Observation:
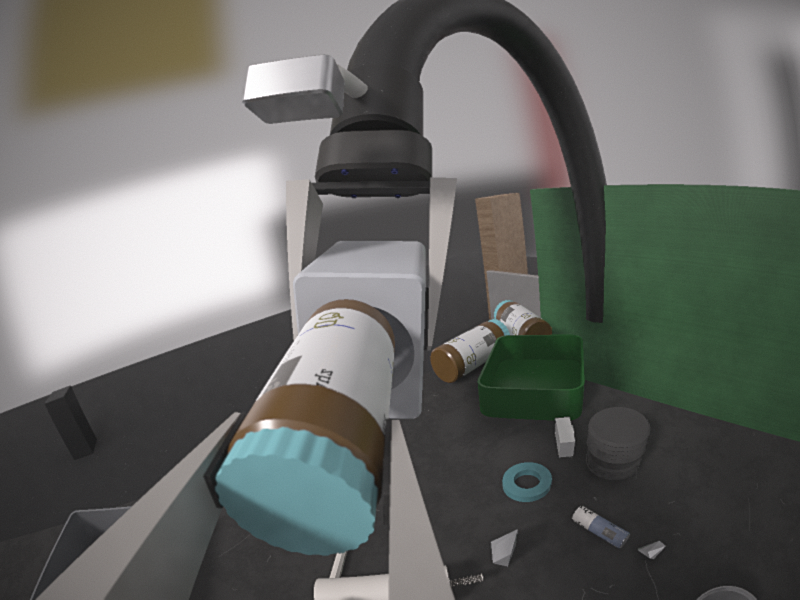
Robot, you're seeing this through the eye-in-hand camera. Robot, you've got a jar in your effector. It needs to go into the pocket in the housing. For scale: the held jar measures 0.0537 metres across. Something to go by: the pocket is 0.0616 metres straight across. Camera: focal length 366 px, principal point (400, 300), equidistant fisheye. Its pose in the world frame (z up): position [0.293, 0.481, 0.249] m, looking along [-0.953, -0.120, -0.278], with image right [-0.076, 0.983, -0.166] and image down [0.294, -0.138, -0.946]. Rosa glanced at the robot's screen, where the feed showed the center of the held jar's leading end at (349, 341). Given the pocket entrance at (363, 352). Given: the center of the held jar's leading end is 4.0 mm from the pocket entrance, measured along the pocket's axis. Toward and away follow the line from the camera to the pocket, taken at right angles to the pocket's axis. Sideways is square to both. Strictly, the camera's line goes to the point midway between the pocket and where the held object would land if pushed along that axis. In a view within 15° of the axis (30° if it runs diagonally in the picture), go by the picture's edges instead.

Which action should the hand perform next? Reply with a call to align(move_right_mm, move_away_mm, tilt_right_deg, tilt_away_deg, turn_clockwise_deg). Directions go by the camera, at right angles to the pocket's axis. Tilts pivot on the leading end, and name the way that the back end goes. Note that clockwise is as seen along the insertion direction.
align(10.3, 6.0, -2, 1, 0)
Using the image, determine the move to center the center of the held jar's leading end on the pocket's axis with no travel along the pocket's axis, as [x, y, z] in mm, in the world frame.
[-0.5, 5.7, -10.4]
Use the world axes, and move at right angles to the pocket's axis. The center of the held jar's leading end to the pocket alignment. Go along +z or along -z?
-z
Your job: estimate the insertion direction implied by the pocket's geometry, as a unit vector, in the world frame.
[-1.00, 0.00, 0.04]
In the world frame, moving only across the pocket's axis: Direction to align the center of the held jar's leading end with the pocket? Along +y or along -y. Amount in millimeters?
+y, 5.7 mm
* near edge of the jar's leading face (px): (363, 304)
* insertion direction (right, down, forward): [0.07, -0.33, 0.94]
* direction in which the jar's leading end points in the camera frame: [0.03, -0.33, 0.94]
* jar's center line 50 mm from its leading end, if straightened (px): (329, 387)
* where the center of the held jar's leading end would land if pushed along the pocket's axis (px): (350, 338)
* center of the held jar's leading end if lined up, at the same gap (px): (362, 355)
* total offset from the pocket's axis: 11.9 mm
